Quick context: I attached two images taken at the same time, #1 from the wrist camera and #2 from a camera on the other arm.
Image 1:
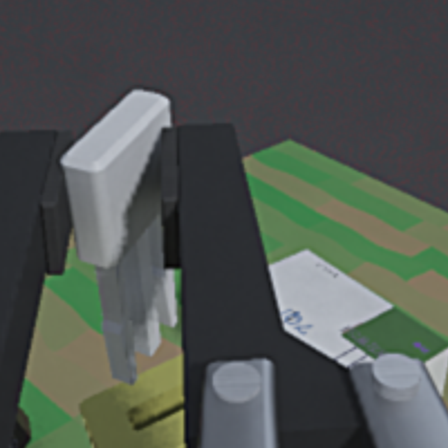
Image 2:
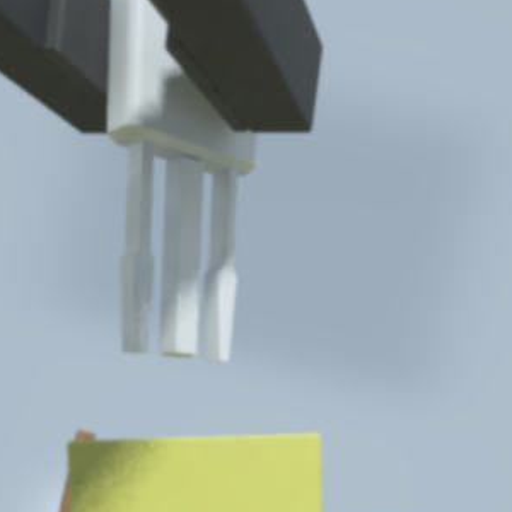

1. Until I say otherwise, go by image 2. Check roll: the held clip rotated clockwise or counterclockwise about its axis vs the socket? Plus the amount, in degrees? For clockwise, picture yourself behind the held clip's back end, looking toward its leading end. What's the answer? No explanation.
counterclockwise, 40°
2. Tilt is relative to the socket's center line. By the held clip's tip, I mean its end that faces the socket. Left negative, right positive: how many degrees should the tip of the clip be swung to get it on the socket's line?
5°
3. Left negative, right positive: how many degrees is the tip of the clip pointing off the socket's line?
-5°
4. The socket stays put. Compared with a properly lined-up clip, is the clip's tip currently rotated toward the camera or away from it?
The tip is rotated 4° away from the camera.
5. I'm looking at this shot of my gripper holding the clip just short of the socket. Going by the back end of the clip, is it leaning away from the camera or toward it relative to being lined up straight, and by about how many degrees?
Toward the camera, 4°
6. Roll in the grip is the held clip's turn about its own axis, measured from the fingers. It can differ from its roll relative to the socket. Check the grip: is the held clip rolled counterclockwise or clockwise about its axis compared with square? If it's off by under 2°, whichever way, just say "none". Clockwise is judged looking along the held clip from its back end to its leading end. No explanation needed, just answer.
clockwise
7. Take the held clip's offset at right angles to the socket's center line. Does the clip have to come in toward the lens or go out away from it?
in
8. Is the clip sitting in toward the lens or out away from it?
out
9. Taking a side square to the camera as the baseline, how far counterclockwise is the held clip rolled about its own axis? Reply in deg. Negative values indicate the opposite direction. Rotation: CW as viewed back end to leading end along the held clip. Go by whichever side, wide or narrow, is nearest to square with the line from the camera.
34
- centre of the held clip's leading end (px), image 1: [145, 348]
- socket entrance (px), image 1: [178, 398]
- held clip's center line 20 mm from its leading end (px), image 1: [134, 259]
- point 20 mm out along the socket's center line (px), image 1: [157, 314]
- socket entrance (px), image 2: [199, 437]
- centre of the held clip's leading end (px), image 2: [177, 356]
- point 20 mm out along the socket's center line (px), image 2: [194, 292]
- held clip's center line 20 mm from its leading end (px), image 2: [183, 210]
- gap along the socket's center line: 11.6 mm
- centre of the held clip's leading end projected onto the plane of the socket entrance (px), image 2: [180, 438]
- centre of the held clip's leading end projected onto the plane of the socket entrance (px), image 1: [158, 395]
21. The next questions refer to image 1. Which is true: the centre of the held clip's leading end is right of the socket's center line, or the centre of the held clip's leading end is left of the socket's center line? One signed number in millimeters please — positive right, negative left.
-3.4
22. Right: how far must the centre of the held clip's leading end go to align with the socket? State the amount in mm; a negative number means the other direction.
3.4
